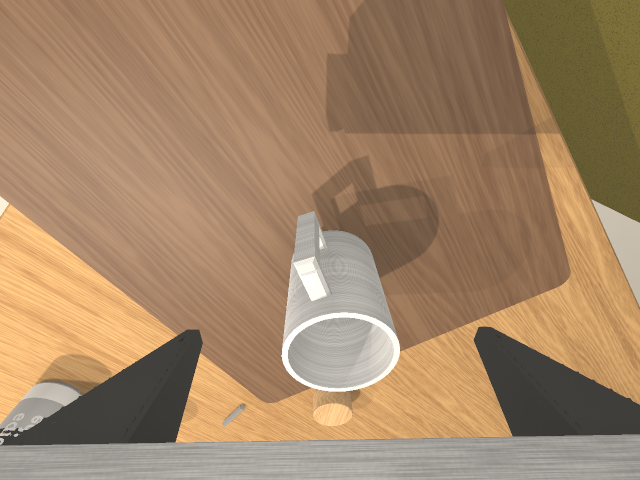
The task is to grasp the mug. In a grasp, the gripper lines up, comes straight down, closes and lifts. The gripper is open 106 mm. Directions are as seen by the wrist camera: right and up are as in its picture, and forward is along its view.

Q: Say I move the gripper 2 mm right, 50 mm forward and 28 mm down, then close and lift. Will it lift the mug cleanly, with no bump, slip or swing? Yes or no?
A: No

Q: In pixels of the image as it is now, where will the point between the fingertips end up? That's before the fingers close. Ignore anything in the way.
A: (337, 357)

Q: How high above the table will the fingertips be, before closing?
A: 96 mm
